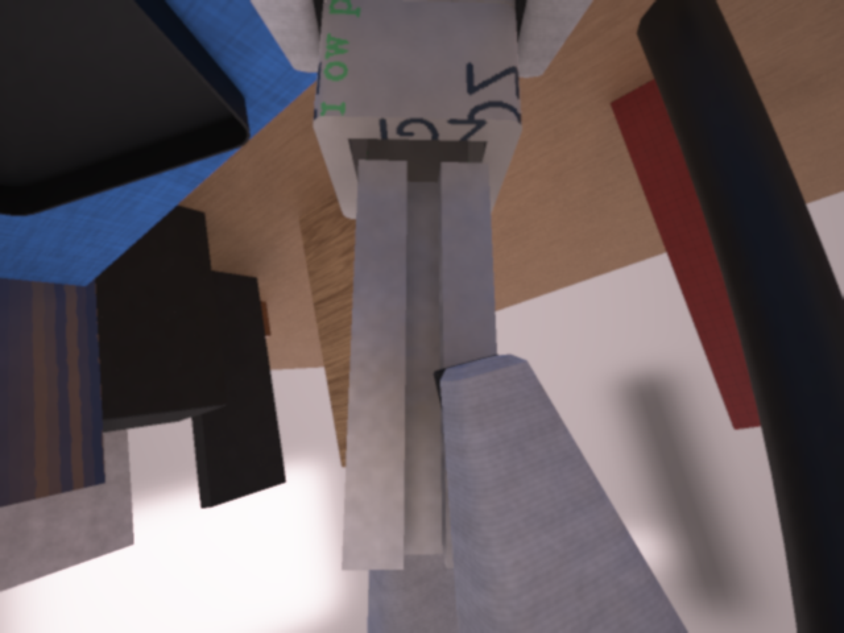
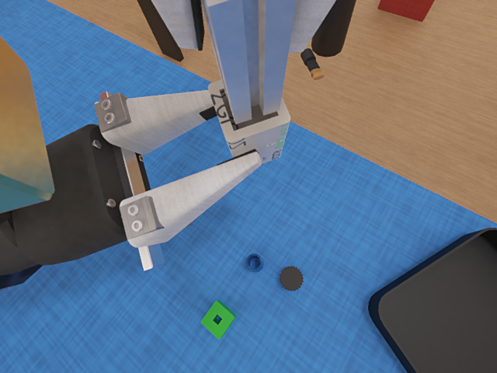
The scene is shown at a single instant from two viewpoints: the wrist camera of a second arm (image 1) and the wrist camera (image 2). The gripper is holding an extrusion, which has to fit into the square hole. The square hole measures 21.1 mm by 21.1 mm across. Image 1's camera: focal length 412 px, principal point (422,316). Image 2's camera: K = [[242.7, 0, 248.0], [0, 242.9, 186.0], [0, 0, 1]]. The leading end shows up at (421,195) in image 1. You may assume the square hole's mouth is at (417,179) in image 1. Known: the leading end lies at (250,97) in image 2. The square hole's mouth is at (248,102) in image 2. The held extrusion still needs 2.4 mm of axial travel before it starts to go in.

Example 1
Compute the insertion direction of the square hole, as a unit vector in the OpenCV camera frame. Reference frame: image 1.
[0.01, -0.97, 0.25]

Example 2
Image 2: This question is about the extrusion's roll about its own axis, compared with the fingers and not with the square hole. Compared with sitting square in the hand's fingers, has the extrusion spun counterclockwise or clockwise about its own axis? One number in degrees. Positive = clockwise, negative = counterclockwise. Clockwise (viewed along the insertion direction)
-18

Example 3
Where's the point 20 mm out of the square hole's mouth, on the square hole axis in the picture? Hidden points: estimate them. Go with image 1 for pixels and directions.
(415,288)

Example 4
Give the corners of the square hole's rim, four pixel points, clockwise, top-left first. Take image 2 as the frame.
(219,90), (262,74), (278,115), (233,131)

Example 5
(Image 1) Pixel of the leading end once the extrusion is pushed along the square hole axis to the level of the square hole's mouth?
(421,184)

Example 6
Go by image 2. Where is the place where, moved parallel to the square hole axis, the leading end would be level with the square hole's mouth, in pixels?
(250,100)

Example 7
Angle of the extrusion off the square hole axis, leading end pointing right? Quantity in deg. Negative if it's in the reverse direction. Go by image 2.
0

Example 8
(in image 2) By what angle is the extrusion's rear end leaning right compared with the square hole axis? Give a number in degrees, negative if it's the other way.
0

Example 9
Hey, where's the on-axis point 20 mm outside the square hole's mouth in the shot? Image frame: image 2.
(245,74)

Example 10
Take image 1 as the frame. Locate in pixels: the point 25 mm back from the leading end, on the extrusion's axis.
(421,334)

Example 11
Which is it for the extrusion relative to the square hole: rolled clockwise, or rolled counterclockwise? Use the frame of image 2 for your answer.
clockwise

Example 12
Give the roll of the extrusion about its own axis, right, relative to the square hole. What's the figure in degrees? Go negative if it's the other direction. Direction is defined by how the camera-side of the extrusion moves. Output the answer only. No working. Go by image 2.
-2

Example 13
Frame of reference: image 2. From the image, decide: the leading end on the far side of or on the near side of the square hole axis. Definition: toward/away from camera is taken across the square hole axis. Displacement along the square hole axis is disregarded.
far side

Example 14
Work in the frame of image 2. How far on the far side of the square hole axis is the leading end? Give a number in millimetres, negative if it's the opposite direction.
1.1

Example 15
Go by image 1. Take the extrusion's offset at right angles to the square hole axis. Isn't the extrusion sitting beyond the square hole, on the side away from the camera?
Yes

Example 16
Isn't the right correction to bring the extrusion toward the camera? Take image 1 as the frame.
Yes
